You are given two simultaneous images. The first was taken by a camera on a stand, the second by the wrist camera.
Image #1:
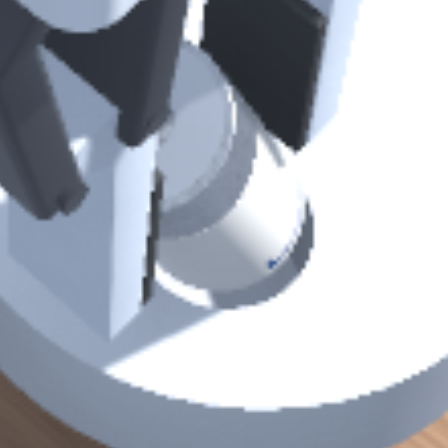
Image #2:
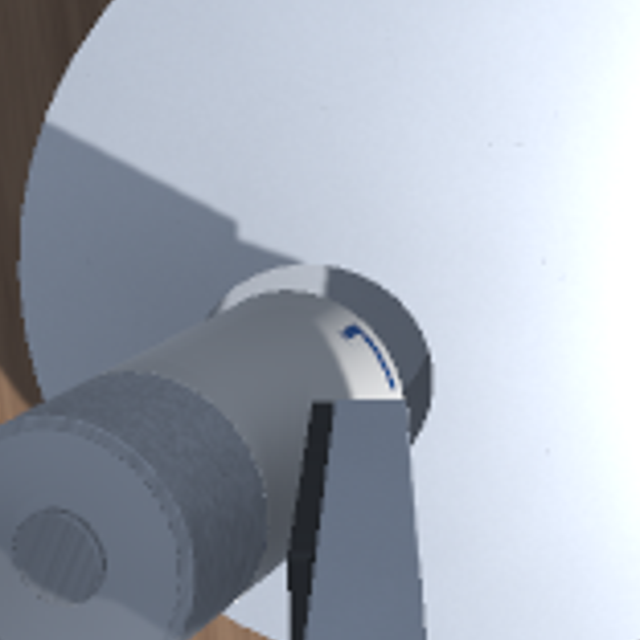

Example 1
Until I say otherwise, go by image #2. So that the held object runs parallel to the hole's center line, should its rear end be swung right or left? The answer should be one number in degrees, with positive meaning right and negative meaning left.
21
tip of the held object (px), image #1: (219, 205)
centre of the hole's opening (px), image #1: (221, 223)
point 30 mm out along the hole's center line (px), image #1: (234, 127)
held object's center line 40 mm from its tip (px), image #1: (158, 138)
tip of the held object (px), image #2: (298, 400)
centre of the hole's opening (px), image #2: (311, 380)
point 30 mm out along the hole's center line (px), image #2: (294, 479)
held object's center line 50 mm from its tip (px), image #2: (63, 555)
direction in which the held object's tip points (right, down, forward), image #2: [0.36, -0.22, 0.91]
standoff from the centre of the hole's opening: 6.9 mm
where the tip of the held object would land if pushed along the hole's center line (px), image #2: (302, 380)
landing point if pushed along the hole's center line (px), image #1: (217, 227)
